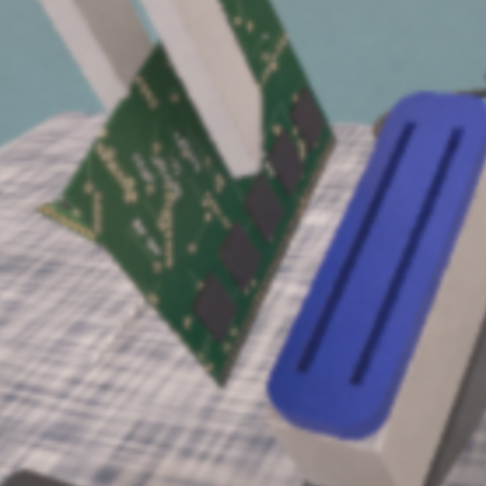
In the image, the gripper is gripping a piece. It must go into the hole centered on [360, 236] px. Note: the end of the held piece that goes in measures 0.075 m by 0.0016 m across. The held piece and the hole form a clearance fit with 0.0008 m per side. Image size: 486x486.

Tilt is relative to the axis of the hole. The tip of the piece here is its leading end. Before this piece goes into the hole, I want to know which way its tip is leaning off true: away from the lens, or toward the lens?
Toward the lens
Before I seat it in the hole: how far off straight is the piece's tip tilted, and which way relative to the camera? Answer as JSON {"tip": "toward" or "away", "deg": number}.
{"tip": "toward", "deg": 2.7}
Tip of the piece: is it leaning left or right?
Right.
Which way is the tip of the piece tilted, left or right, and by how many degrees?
Right, 2.7 degrees
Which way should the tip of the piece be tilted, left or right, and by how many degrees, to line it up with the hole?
Left, 2.7 degrees
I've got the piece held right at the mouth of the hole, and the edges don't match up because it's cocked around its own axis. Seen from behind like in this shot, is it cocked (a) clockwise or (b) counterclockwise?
b
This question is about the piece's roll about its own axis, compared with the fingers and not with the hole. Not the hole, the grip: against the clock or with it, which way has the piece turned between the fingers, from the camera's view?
with
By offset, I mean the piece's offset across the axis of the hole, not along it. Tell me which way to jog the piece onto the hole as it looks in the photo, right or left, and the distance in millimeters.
Right, 19.1 millimeters
